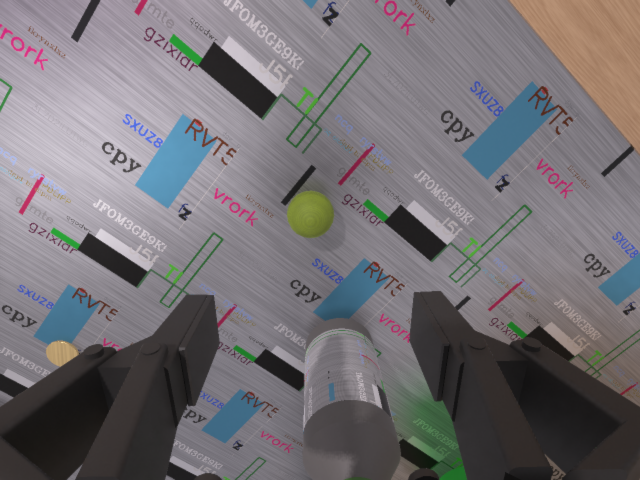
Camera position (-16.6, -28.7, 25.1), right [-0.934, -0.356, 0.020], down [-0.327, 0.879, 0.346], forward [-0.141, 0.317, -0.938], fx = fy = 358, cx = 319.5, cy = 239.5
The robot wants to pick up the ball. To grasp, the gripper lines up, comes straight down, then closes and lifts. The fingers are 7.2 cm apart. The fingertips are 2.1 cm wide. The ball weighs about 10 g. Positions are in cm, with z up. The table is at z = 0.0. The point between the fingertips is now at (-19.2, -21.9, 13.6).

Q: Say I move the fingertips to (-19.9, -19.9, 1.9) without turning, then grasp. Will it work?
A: No

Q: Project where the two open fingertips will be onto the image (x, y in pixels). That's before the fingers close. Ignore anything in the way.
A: (260, 251) and (363, 250)
